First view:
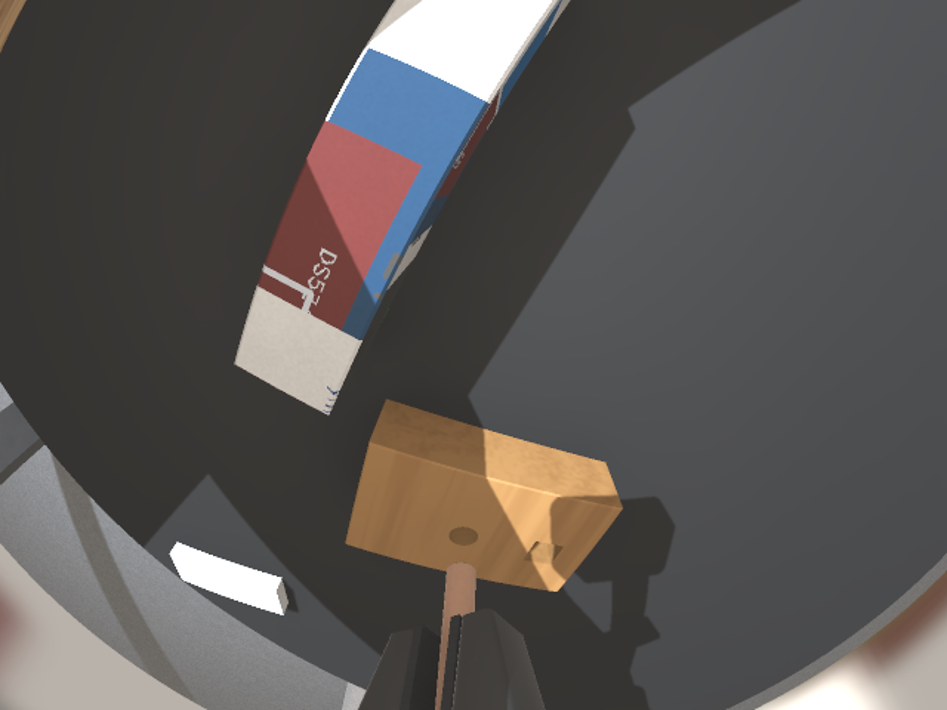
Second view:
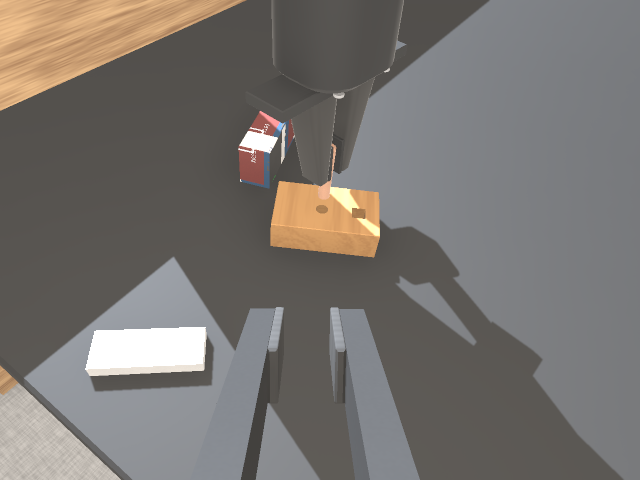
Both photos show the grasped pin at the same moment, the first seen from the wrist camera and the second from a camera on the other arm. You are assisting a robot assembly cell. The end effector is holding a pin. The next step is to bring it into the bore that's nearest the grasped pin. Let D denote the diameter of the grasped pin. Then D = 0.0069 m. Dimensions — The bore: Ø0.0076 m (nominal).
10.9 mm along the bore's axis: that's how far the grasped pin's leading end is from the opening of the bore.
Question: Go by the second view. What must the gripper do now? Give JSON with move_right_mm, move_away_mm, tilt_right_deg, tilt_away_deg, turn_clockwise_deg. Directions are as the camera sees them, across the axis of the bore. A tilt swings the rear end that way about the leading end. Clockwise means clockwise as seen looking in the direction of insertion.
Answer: {"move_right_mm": 0.1, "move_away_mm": 0.0, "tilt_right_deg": 0, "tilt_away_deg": 0, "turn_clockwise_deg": 0}
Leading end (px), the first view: (461, 568)
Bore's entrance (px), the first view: (463, 536)
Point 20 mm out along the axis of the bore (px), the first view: (460, 599)
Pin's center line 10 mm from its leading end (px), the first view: (459, 602)
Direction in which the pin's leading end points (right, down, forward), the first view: [0.02, -0.40, 0.92]
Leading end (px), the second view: (323, 196)
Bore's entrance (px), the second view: (321, 209)
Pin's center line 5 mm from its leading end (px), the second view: (324, 190)
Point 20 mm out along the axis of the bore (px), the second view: (325, 185)
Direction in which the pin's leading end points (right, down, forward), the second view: [-0.09, 0.65, 0.76]
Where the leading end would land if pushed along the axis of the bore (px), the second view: (321, 209)
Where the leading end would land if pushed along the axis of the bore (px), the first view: (463, 536)
